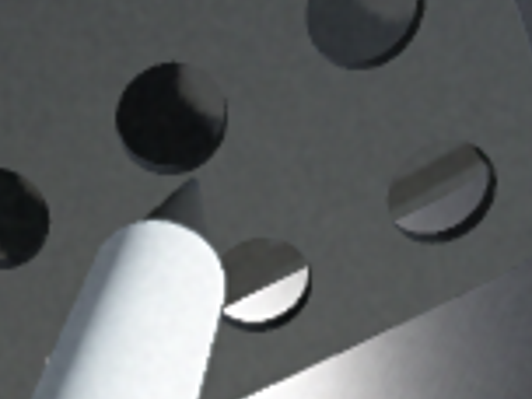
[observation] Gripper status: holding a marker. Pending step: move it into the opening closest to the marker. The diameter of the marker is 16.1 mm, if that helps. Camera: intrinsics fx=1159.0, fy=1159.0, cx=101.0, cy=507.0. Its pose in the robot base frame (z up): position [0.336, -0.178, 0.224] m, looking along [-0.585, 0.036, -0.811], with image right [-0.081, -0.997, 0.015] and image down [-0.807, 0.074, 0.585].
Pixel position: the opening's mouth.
(171, 120)

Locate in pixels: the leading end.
(193, 182)

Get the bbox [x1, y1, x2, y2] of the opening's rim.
[115, 62, 227, 174]

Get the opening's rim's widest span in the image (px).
115 px

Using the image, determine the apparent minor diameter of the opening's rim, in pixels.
110 px

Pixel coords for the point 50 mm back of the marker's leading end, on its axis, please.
(123, 379)

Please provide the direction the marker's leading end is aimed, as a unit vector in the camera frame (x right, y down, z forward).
[0.21, -0.63, 0.75]

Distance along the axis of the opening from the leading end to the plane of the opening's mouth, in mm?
25.4 mm

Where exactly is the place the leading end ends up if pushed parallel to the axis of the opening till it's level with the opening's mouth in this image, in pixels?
(180, 124)

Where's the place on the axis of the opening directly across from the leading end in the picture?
(183, 178)

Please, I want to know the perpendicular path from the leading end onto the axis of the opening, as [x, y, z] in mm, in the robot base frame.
[0.8, 1.3, 0.0]

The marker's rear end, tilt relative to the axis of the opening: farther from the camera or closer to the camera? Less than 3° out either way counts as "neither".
neither

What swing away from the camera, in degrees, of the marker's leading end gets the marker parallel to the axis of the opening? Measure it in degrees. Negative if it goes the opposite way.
1

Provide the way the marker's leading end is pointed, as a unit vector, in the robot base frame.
[0.05, -0.23, -0.97]

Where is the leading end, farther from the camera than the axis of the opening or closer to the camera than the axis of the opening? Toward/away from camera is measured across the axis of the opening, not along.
farther

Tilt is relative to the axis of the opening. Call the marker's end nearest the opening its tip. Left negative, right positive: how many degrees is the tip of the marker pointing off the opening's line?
13°

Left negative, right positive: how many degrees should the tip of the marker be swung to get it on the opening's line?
-13°
